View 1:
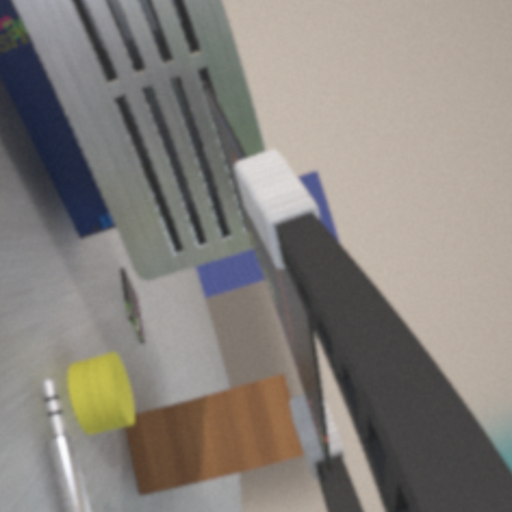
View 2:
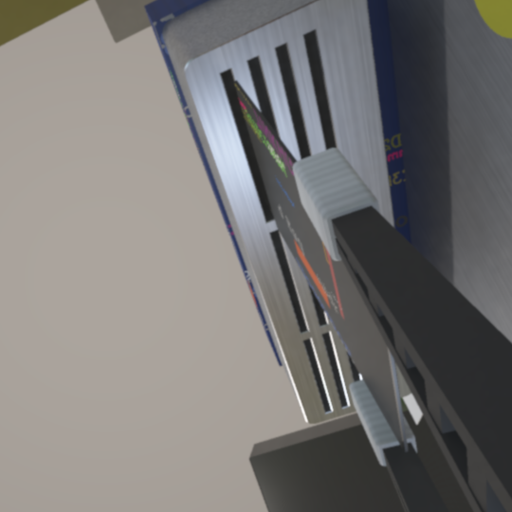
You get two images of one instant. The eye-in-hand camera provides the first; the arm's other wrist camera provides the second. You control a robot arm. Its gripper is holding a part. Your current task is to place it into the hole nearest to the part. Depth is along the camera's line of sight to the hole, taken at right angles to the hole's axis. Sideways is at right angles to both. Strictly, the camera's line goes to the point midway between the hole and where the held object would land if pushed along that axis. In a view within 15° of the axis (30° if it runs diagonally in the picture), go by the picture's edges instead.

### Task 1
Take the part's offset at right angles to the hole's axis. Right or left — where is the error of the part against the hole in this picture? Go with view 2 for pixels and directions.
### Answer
Right
